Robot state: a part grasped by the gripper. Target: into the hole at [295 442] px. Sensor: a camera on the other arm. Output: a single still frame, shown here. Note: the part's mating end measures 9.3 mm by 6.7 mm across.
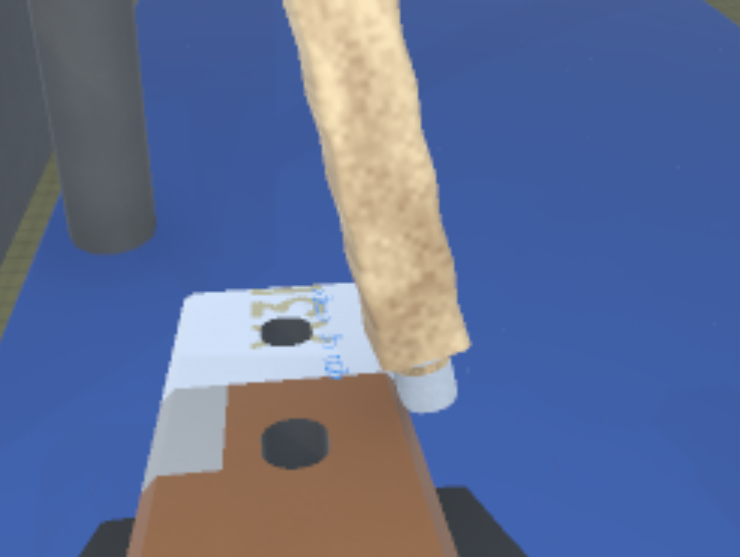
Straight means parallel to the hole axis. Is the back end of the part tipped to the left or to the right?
left
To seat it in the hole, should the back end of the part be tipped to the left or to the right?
right
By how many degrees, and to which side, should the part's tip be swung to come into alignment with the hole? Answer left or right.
11 degrees, left
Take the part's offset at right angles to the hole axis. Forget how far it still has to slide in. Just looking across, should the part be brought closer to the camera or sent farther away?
closer
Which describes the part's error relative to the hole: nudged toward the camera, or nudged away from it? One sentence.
It's nudged away from the camera.
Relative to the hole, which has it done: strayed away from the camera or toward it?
away
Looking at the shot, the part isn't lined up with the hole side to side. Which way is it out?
Right
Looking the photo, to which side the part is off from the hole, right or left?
Right
